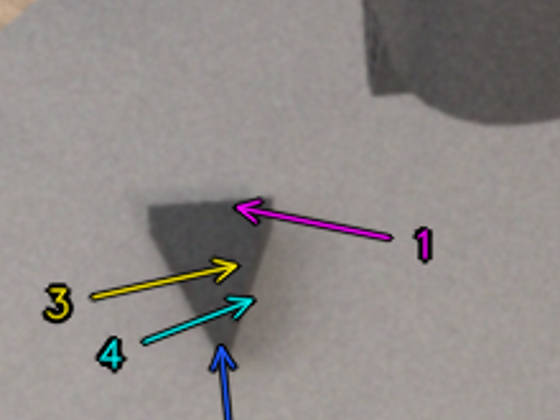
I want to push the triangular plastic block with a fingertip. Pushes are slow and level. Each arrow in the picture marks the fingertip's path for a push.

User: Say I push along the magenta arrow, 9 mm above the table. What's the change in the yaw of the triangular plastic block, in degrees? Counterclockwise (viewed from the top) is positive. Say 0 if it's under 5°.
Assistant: 31
